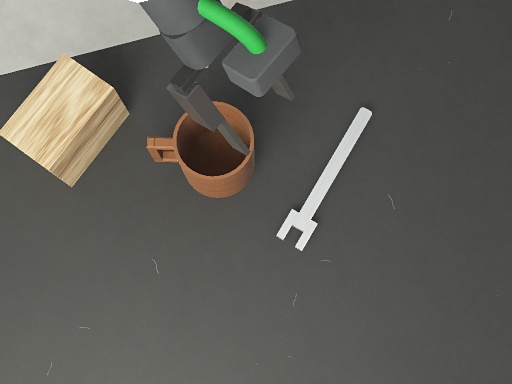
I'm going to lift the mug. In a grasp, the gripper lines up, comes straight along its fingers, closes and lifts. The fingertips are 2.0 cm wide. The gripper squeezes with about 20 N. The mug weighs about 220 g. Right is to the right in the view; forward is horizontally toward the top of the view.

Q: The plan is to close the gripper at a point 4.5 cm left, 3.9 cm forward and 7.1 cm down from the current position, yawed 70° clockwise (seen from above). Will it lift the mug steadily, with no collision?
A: No.
